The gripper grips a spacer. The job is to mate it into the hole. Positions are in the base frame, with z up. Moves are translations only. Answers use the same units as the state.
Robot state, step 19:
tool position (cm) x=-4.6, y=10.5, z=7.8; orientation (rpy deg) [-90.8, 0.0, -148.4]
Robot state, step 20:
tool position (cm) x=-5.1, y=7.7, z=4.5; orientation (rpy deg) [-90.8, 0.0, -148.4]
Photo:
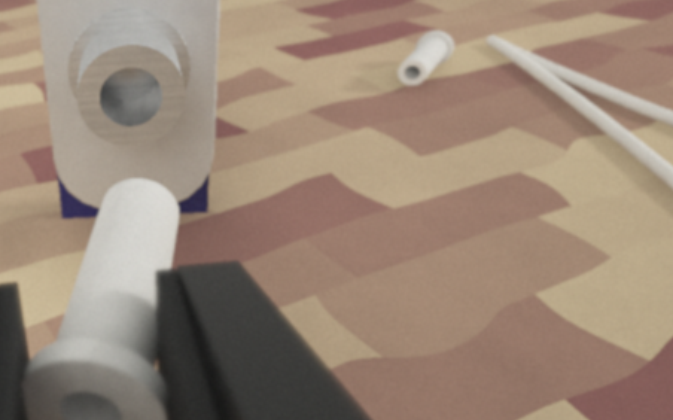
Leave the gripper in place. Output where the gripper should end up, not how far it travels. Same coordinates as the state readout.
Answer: x=-5.1, y=7.7, z=4.5
